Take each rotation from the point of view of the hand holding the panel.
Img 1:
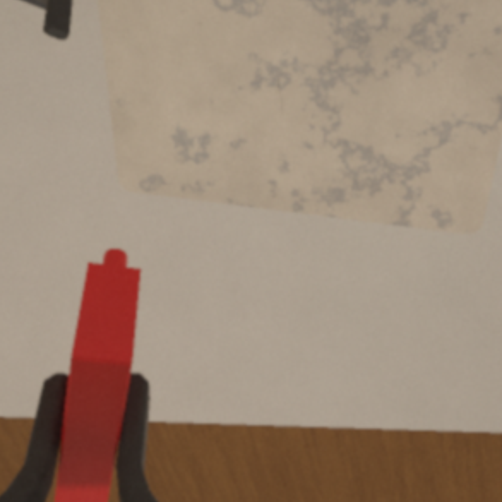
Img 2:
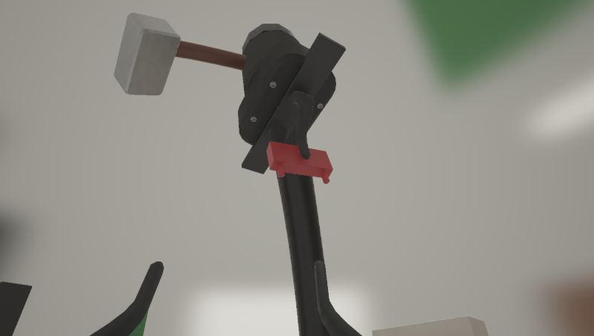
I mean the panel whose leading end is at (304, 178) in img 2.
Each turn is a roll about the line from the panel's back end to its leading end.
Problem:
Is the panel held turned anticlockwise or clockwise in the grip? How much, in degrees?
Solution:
clockwise, 11°
